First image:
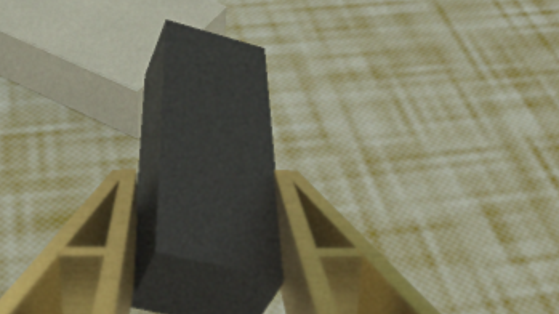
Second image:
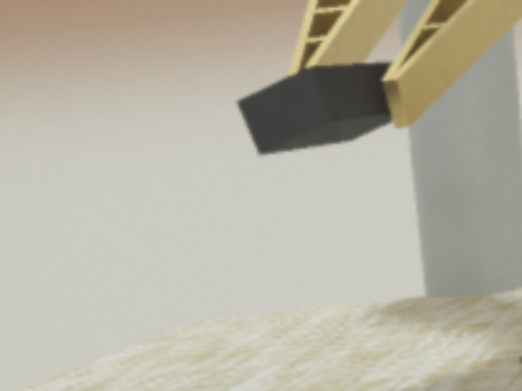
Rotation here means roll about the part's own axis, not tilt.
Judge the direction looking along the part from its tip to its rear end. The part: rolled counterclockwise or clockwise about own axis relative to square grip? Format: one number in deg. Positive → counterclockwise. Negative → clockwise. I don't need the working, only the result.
18

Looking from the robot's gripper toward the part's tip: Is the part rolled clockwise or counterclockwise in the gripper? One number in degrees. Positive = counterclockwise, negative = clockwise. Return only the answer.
-18

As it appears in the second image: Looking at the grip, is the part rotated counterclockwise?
yes
